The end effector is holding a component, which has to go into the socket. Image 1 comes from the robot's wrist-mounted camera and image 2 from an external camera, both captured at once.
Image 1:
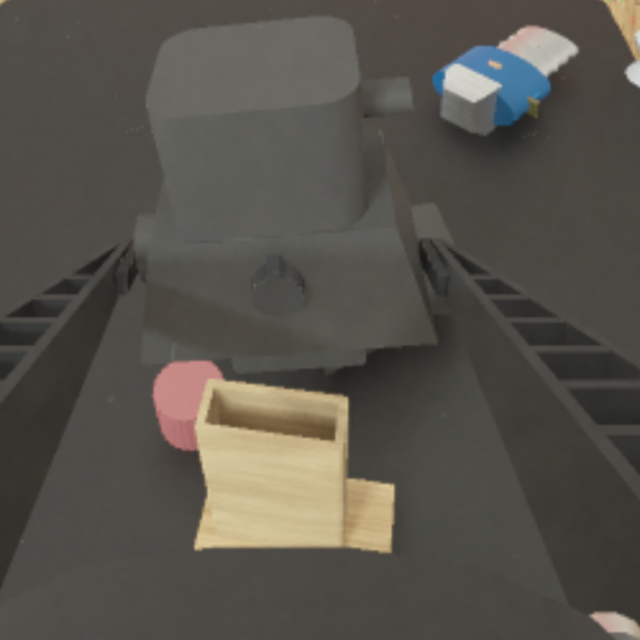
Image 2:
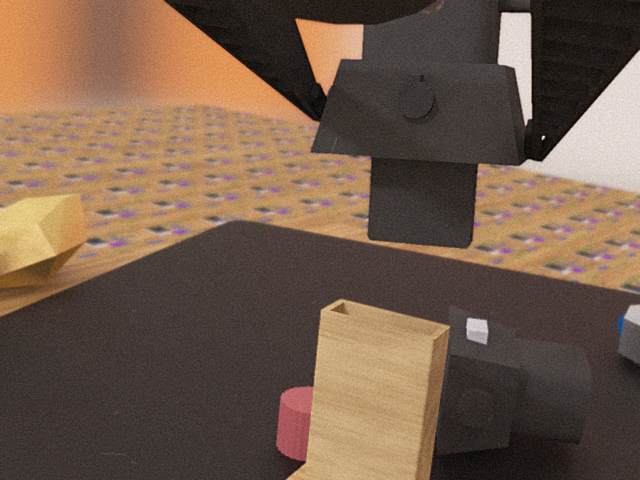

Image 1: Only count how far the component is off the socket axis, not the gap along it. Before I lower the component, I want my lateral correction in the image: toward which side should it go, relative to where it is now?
The left.

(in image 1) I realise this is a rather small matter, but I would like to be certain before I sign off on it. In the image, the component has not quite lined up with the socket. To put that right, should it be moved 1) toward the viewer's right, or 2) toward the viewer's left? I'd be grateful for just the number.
2

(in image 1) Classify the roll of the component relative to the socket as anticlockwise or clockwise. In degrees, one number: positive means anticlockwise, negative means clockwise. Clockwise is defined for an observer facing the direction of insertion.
9.7

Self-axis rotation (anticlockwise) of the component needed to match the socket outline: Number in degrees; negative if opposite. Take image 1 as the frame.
-9.7

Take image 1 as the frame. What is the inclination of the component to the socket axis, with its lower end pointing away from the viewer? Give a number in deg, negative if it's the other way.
-4.6

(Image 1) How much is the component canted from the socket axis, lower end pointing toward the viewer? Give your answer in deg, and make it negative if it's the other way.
4.6

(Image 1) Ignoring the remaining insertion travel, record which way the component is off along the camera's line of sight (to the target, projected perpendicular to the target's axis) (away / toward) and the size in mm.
Toward, 1.5 mm

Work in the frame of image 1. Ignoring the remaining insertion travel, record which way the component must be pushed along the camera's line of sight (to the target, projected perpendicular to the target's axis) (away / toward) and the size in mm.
Away, 1.5 mm
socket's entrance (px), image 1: (272, 413)
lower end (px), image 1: (300, 356)
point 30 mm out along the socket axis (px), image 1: (265, 342)
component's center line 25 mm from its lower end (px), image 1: (288, 280)
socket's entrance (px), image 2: (385, 318)
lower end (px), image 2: (419, 243)
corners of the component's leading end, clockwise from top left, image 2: (369, 240), (375, 237), (469, 245), (466, 249)
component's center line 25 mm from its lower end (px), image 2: (424, 158)
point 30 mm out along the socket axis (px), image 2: (396, 224)
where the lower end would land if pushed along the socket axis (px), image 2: (409, 324)
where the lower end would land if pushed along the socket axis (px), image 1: (303, 416)

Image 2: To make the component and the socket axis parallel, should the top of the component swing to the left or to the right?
right
